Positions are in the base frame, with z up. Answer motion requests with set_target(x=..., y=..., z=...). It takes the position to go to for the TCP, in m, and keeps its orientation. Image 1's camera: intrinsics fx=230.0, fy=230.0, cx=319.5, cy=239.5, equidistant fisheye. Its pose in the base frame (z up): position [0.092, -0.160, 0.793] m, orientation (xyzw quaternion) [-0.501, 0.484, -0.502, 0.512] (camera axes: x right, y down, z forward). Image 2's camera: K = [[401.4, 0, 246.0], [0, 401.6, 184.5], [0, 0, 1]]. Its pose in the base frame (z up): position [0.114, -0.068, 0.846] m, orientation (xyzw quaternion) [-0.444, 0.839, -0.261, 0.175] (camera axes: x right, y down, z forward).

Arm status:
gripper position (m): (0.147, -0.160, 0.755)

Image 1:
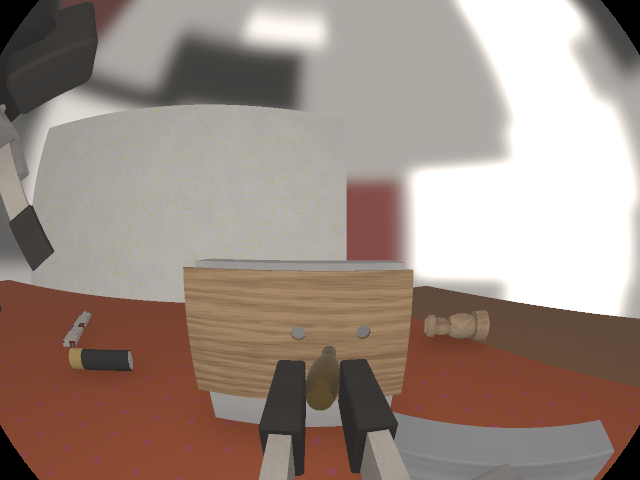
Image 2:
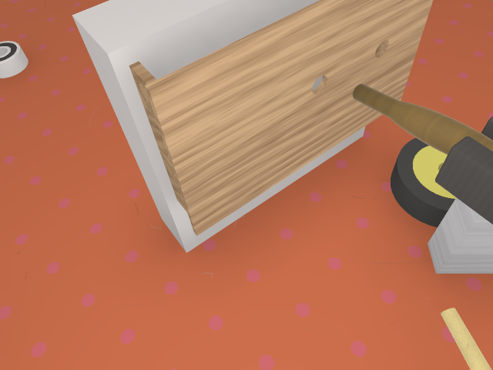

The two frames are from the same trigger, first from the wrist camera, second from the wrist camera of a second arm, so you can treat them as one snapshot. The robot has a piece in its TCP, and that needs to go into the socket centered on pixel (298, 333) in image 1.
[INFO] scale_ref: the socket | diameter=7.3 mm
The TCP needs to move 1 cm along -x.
set_target(x=0.137, y=-0.160, z=0.755)
